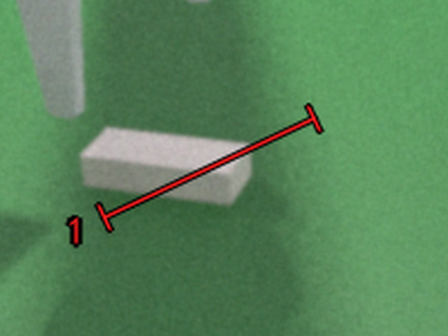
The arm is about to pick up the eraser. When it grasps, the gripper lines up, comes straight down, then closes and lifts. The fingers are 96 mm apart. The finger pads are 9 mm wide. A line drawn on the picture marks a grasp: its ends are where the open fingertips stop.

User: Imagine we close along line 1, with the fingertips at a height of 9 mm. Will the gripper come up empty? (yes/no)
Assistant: yes
